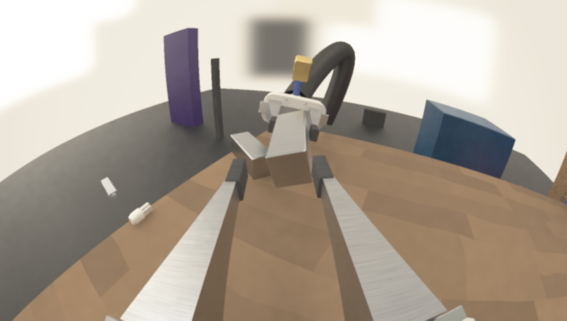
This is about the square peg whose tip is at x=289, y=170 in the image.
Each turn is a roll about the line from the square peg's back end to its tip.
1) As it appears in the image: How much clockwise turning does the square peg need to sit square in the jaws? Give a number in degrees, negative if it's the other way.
25
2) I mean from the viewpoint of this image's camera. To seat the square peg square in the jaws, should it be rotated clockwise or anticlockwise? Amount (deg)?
Clockwise, 25 degrees
